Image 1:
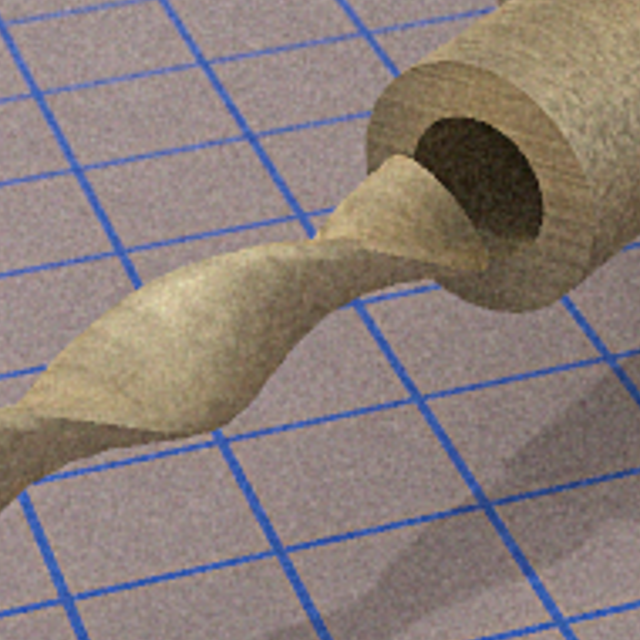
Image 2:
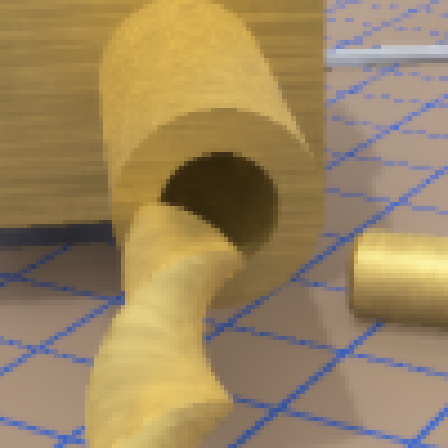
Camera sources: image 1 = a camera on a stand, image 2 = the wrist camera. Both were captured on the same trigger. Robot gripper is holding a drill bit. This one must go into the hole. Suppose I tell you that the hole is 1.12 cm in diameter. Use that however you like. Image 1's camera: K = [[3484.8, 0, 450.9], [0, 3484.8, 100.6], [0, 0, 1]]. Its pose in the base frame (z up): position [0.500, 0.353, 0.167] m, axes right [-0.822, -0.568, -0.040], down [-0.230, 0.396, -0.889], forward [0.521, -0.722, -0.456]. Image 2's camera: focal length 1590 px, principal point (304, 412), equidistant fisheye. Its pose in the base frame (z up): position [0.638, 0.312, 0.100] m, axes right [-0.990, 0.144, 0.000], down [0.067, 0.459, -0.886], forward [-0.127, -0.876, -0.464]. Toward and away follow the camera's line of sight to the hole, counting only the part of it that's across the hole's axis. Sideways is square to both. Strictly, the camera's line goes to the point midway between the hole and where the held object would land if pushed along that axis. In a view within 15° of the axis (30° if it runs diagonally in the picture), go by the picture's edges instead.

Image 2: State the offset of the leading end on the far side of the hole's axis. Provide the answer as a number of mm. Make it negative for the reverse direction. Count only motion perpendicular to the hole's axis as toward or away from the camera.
1.8
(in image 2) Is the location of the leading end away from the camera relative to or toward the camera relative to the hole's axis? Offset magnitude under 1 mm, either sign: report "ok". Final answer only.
away
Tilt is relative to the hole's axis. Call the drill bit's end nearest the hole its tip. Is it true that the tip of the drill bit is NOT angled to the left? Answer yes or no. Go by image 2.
yes
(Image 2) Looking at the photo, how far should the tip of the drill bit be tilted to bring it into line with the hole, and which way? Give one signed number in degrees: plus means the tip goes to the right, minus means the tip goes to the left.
-8°
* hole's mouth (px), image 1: (477, 188)
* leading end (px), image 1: (438, 213)
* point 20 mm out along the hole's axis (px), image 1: (308, 313)
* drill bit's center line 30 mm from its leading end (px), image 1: (126, 388)
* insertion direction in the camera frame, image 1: [0.57, -0.40, 0.72]
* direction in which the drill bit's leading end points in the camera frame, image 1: [0.68, -0.36, 0.64]
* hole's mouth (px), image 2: (219, 210)
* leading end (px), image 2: (188, 240)
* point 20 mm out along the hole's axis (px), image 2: (243, 296)
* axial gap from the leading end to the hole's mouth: 0.8 mm
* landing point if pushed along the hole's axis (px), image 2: (187, 236)
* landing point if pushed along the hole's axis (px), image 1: (444, 208)
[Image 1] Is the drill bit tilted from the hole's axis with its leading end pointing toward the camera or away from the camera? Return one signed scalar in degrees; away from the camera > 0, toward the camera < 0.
-6
